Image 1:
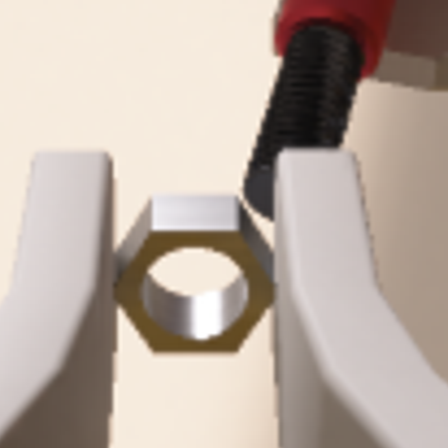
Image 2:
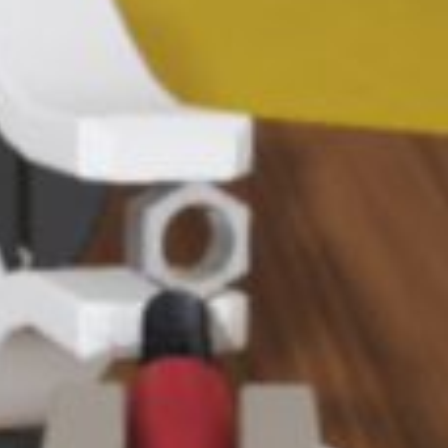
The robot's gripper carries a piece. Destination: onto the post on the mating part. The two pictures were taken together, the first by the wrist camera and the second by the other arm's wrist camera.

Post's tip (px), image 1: (282, 198)
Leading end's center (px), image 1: (194, 252)
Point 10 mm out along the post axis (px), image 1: (248, 312)
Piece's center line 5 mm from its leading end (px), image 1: (194, 292)
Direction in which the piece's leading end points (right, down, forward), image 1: [0.00, -0.49, 0.87]
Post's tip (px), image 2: (174, 318)
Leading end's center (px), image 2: (198, 242)
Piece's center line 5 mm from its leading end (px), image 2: (176, 234)
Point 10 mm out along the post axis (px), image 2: (173, 270)
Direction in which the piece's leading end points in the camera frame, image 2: [0.36, 0.25, -0.90]
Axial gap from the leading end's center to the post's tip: 4.6 mm
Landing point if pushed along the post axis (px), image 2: (199, 263)
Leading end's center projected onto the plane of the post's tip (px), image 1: (210, 203)
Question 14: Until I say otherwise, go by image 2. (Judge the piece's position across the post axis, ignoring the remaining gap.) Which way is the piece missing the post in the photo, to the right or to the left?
It's missing it to the right.
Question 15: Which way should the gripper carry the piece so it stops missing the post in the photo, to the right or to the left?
It should carry it to the left.
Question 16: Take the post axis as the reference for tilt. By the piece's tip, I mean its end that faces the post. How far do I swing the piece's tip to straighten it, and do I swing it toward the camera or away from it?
13°, away from the camera
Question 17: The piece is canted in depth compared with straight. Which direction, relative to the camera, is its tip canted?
Toward the camera
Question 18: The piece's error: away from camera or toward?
Toward the camera.
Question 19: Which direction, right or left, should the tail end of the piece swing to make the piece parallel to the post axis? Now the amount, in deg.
Right, 21 degrees
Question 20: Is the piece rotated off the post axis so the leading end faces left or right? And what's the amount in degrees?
Right, 21 degrees
